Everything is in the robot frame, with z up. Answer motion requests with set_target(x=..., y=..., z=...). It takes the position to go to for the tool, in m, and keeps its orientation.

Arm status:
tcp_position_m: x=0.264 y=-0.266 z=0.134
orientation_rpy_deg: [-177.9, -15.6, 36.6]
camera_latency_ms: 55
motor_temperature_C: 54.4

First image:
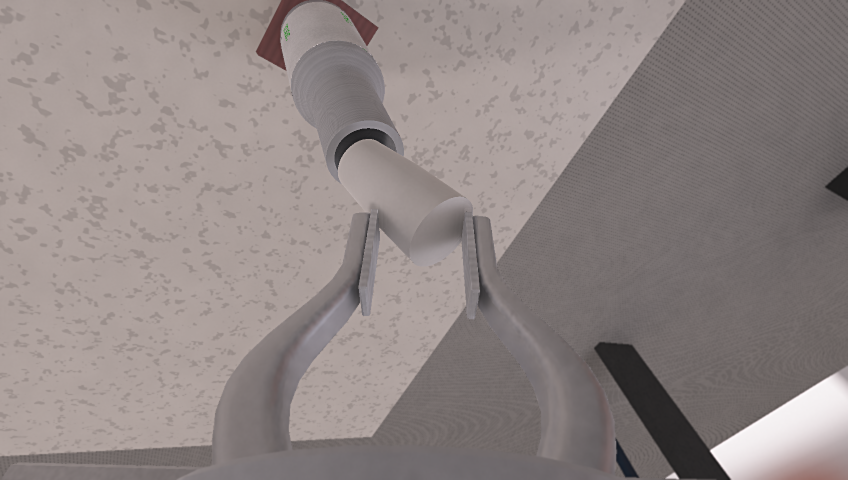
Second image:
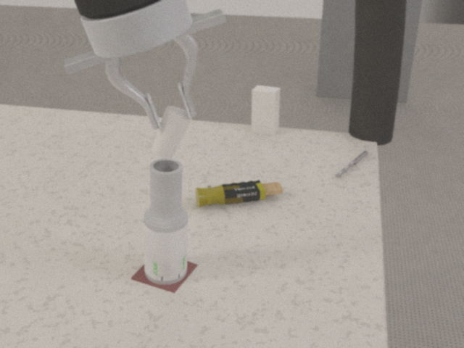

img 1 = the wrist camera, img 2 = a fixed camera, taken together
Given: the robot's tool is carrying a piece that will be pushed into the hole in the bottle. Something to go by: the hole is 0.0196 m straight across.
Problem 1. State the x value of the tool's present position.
0.264

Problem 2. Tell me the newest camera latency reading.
55 ms
